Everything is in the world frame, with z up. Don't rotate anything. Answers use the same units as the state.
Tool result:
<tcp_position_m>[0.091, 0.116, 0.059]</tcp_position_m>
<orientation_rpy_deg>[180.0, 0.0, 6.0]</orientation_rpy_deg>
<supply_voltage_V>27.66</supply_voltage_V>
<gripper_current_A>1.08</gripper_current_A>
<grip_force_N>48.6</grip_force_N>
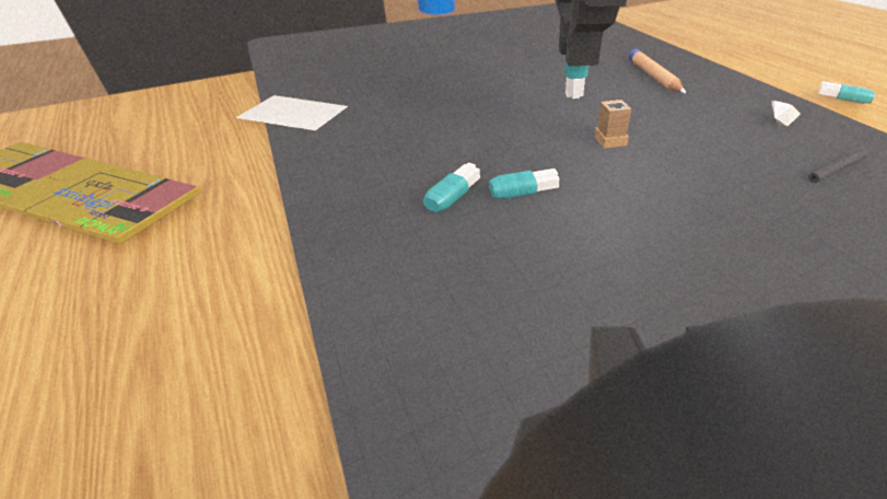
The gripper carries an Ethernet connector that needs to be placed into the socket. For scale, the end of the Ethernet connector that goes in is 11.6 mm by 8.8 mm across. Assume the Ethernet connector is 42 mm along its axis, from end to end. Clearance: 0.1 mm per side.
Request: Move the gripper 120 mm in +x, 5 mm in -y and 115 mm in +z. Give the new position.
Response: [0.211, 0.111, 0.174]
